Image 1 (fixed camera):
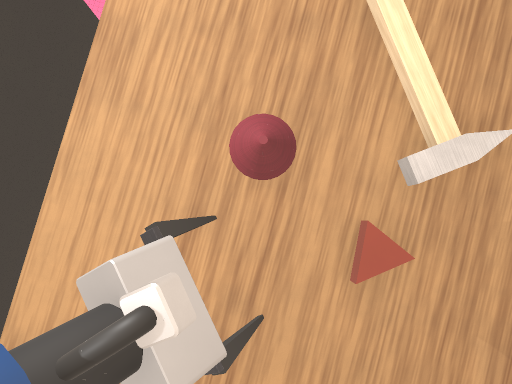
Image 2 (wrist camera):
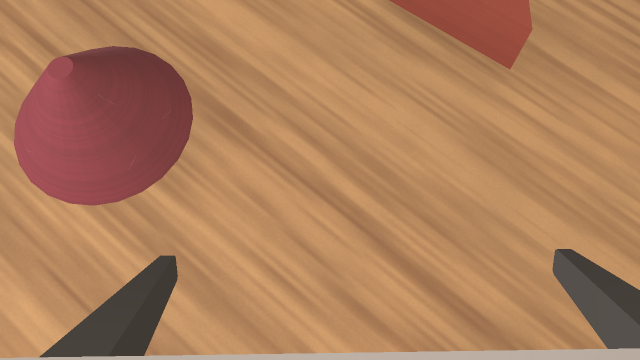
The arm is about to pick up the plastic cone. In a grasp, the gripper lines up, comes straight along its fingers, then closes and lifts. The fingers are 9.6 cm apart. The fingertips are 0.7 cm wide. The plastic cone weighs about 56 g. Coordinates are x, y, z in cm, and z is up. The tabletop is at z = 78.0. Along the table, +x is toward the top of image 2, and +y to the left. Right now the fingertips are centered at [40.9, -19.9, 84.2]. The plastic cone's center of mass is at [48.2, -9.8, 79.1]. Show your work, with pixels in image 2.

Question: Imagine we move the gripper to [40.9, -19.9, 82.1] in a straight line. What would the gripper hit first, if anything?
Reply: Path of the gripper's tip: [364, 263] to [360, 279]
Height above the table: 6.2 cm to 4.1 cm
Nothing is in the way.
Answer: Nothing
